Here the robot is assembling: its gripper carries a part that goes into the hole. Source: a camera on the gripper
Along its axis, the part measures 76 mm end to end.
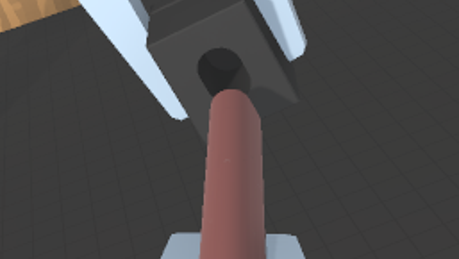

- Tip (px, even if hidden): [235, 114]
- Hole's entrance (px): [224, 75]
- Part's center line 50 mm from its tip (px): [233, 247]
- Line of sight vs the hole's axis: 27 degrees
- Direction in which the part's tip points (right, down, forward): [0.00, -0.34, 0.94]
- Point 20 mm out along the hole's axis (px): [226, 122]
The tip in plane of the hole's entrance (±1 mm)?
No
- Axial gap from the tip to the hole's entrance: 10 mm
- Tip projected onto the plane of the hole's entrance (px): [234, 92]
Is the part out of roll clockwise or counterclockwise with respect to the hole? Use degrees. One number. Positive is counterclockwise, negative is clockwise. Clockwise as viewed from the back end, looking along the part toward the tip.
1
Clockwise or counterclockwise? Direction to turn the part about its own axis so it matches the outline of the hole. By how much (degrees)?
Clockwise, 1 degree
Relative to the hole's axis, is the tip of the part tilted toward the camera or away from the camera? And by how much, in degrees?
Away, 4 degrees
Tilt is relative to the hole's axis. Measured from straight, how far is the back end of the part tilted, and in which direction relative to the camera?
4°, toward the camera
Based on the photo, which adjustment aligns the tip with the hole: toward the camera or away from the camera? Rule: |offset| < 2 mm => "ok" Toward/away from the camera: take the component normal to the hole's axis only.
Toward
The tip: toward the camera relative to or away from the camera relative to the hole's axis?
Away
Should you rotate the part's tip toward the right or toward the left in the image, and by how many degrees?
Toward the left, 2°
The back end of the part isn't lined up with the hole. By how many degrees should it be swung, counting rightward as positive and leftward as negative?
+2°
